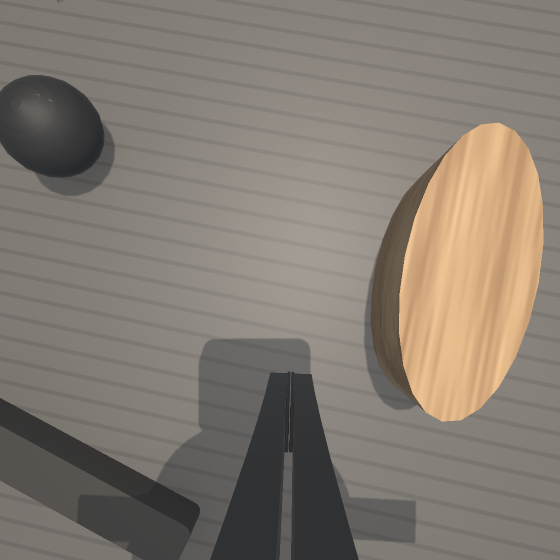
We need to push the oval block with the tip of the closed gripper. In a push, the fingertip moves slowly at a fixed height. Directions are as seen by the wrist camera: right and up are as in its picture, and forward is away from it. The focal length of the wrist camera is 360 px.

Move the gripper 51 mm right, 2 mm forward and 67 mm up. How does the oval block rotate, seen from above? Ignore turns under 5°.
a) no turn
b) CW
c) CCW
b

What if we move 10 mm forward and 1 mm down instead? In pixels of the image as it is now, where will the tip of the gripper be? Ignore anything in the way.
(289, 386)

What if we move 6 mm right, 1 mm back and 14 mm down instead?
(308, 436)

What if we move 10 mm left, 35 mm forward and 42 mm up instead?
(264, 271)

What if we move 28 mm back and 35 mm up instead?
(293, 290)

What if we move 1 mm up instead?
(290, 388)
